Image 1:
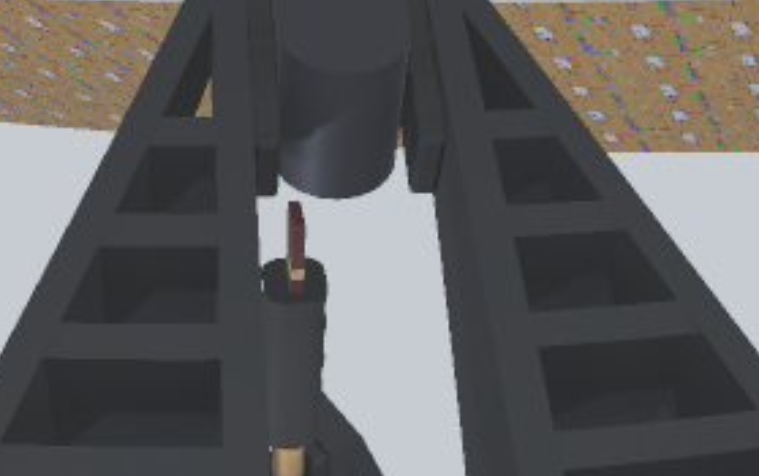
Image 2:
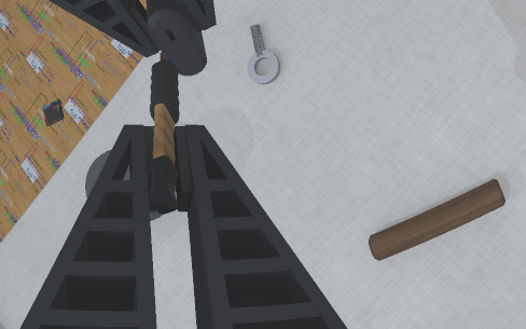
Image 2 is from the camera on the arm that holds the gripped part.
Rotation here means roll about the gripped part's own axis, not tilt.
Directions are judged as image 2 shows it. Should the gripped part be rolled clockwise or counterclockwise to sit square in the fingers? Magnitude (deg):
Clockwise, 28.2 degrees
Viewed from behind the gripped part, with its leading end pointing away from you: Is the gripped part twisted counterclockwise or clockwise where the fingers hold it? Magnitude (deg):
Counterclockwise, 28.2 degrees
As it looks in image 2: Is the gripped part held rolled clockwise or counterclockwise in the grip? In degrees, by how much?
Counterclockwise, 28.2 degrees
